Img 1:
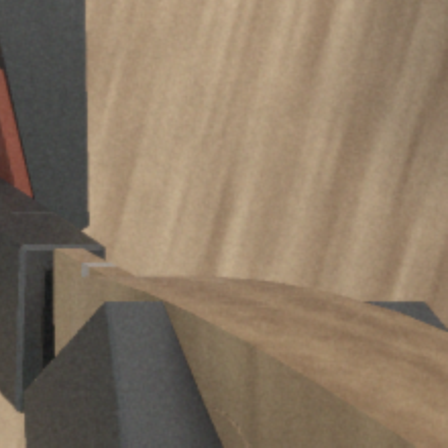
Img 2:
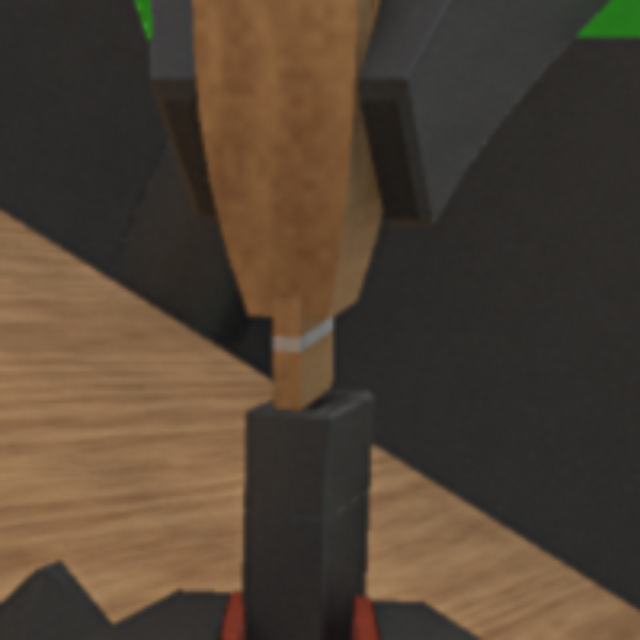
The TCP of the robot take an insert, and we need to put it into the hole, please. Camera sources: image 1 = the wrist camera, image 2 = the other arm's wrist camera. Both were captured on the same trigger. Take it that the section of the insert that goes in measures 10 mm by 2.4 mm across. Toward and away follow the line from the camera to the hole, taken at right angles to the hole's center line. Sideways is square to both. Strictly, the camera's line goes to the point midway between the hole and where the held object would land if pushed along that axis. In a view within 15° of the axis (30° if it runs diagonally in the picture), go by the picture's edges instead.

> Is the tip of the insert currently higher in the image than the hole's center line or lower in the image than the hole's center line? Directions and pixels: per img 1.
Higher
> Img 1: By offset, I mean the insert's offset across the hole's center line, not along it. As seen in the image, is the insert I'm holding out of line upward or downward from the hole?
upward
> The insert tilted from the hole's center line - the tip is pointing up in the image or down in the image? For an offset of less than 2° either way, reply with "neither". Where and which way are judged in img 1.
Down
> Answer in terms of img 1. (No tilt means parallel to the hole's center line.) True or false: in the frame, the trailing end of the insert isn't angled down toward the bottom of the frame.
True
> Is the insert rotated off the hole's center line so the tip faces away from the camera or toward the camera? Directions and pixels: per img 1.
Away
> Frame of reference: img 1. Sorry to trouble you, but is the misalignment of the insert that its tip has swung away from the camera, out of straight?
Yes
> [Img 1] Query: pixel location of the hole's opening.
(62, 331)
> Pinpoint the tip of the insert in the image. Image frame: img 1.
(66, 304)
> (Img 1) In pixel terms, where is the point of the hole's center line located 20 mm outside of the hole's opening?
(195, 445)
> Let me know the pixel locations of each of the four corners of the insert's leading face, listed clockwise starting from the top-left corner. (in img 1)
(53, 249), (78, 249), (80, 358), (54, 358)
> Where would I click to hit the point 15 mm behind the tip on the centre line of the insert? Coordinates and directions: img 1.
(162, 364)
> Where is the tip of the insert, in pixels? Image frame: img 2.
(303, 397)
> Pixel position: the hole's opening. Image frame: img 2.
(312, 400)
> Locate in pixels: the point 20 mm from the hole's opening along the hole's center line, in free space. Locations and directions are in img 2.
(319, 170)
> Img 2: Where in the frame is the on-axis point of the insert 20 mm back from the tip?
(304, 164)
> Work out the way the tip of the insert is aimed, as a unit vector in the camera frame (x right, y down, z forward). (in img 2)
[0.02, 0.95, 0.31]
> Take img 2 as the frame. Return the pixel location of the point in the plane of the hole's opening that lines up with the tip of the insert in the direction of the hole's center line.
(303, 404)
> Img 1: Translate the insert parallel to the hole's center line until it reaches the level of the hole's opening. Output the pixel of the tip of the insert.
(63, 301)
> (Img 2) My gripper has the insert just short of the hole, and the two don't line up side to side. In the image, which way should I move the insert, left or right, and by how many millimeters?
Right, 1 mm
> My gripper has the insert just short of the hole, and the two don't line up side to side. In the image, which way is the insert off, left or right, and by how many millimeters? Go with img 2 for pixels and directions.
Left, 1 mm
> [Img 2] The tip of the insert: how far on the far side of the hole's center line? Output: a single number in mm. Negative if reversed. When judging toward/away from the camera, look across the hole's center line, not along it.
-3
